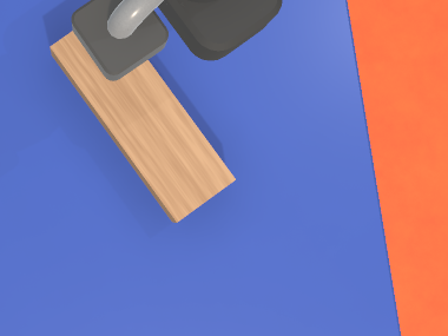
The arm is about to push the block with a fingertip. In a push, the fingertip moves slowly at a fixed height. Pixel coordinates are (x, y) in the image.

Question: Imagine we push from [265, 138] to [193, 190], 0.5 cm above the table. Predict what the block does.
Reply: It slides, and turns clockwise by about 15° (seen from above).
